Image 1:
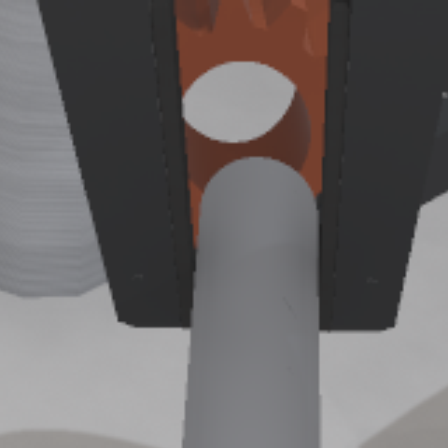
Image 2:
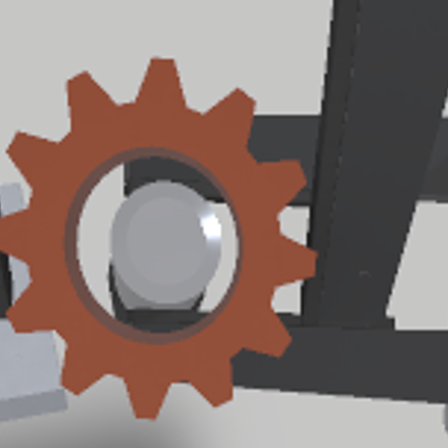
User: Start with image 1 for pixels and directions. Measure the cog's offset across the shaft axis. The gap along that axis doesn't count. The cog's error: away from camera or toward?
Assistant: Away from the camera.

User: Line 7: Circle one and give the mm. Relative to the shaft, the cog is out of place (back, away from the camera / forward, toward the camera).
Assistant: Back, away from the camera, 1 mm

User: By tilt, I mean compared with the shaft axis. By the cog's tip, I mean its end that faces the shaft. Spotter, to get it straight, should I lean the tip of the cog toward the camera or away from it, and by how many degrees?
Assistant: Away from the camera, 3°

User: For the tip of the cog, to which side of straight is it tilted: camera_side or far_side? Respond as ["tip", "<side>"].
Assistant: ["tip", "camera_side"]

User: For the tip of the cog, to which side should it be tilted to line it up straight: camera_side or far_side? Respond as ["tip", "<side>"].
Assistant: ["tip", "far_side"]

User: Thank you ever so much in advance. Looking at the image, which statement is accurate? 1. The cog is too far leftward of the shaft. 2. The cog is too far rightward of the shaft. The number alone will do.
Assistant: 1

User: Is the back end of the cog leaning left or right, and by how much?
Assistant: Left, 6°
